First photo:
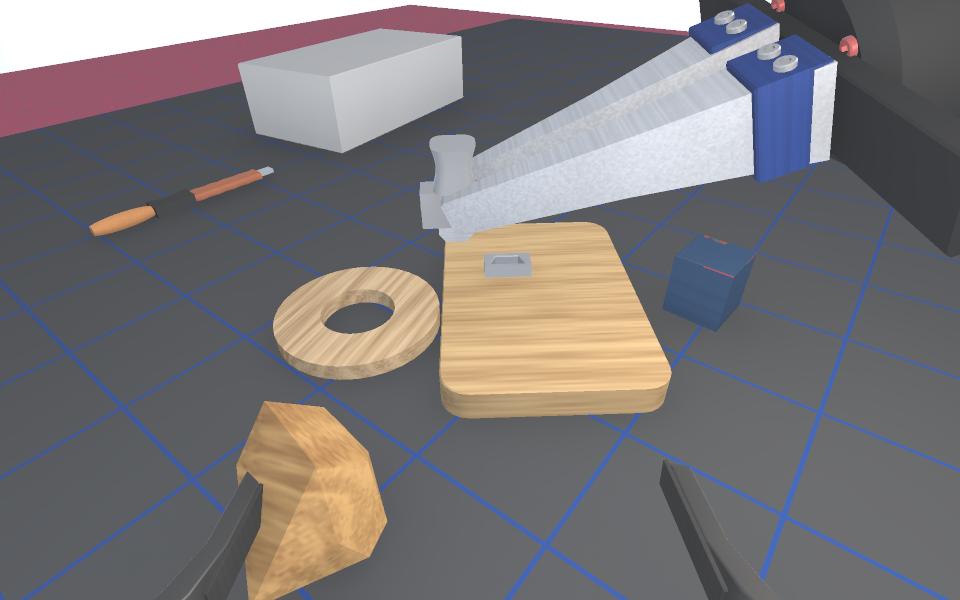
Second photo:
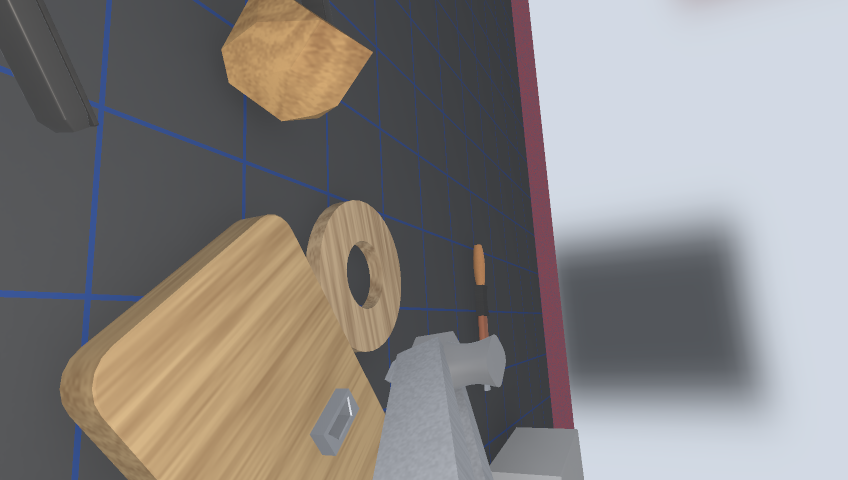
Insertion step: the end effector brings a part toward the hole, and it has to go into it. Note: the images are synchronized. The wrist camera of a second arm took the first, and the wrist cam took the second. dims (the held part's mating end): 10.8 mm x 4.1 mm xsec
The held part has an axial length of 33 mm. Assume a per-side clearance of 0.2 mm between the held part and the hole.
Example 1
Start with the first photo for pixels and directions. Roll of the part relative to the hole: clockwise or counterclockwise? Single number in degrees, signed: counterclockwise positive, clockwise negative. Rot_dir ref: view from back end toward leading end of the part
2
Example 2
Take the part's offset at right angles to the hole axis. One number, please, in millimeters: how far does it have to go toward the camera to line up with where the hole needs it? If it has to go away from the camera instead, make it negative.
-0.9 mm
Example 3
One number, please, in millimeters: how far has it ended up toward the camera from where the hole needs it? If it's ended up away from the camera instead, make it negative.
+0.9 mm
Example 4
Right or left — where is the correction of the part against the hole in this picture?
Right
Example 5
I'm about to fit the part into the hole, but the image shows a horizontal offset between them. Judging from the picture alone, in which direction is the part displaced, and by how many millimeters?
Left, 16.5 mm.
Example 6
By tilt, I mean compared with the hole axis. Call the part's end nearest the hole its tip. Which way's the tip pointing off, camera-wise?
Away from the camera.
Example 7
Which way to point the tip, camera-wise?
Toward the camera.
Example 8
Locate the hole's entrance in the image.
[507, 259]
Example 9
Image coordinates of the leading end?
[456, 239]
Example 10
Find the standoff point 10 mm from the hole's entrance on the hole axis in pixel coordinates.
[507, 232]
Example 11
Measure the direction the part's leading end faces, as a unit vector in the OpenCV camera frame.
[0.01, 0.72, 0.69]
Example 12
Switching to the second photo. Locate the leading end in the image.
[390, 373]
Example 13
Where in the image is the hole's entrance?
[342, 421]
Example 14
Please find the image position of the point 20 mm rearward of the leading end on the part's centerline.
[451, 366]
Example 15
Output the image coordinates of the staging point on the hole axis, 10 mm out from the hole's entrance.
[374, 421]
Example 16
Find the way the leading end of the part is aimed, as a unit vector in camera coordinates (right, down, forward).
[-0.85, 0.23, 0.47]
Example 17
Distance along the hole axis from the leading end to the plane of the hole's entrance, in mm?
8.4 mm
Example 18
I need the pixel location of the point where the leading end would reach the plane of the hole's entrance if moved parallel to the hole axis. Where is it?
[365, 374]
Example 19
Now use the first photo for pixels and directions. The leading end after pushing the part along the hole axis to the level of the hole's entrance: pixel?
[457, 261]
